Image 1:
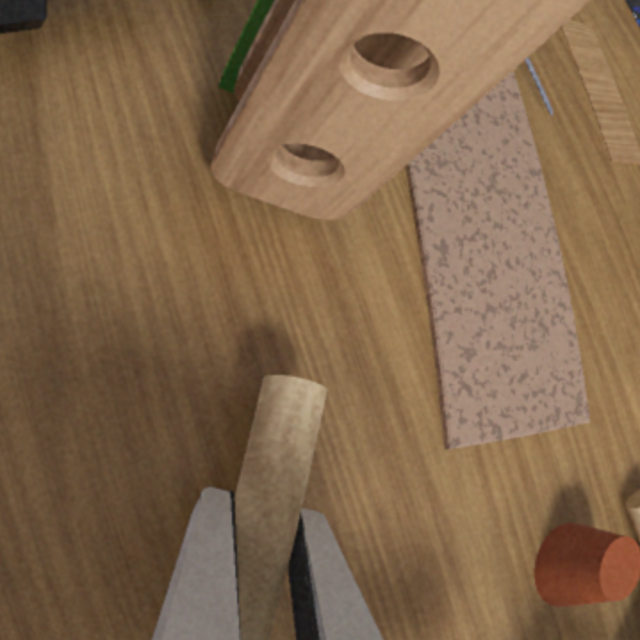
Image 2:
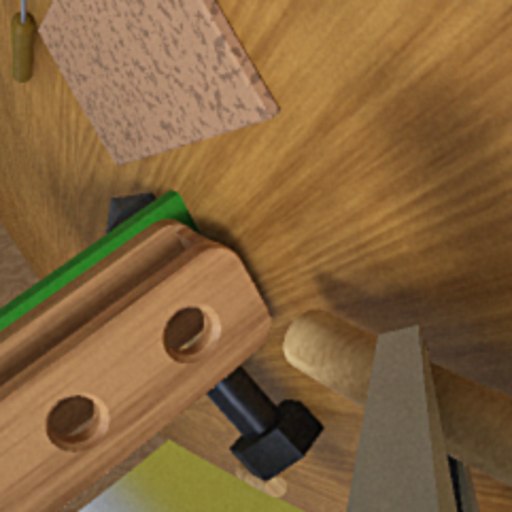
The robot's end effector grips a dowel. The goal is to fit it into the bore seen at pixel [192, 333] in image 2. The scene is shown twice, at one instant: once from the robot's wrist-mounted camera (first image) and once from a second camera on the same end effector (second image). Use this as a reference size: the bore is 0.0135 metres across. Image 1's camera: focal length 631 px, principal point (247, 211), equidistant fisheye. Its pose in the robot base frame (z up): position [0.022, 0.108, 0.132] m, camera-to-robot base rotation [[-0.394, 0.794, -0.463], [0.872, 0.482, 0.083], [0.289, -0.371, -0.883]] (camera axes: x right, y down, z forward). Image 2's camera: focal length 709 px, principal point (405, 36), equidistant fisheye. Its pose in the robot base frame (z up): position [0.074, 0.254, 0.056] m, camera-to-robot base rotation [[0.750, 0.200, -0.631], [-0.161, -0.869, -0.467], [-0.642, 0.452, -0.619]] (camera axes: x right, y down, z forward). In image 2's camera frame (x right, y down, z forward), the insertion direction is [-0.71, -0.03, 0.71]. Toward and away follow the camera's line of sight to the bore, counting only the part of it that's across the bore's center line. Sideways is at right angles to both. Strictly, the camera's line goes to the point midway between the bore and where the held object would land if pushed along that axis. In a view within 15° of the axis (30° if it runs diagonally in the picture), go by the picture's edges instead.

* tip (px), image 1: (295, 384)
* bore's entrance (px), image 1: (305, 166)
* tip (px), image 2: (310, 339)
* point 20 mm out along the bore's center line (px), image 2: (234, 365)
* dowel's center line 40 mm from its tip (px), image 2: (463, 418)
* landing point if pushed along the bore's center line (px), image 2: (205, 277)
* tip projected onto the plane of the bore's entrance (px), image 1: (331, 202)
